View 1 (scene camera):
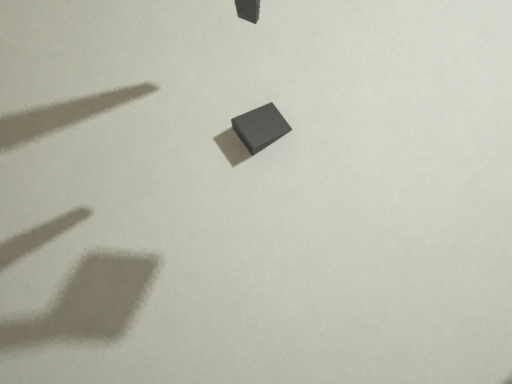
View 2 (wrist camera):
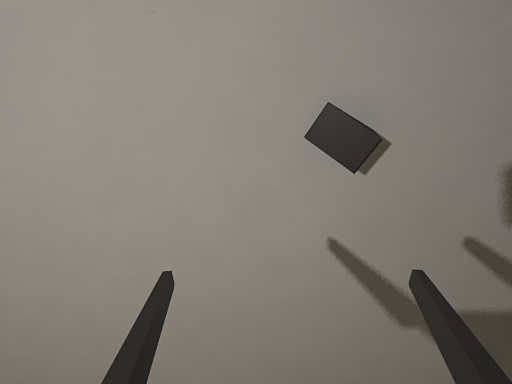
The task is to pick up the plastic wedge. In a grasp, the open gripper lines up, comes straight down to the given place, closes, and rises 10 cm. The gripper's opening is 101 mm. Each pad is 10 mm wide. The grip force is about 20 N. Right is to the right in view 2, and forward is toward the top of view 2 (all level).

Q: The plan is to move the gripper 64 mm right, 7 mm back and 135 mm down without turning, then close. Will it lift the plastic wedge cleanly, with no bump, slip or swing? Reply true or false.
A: false

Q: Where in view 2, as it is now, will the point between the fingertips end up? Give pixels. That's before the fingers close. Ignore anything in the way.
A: [358, 159]

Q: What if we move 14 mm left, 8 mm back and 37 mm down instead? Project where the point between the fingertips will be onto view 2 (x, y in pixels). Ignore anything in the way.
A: [259, 237]

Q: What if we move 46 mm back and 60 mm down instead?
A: [280, 260]

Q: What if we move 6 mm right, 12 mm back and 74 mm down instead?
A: [290, 206]

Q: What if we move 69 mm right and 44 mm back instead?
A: [425, 343]
